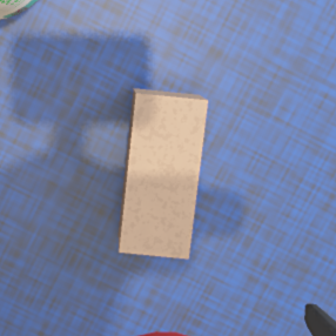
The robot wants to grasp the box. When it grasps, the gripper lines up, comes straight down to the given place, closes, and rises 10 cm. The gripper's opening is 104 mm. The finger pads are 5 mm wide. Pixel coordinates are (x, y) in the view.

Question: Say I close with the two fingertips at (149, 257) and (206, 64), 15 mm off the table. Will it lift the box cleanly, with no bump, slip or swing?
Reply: Yes.
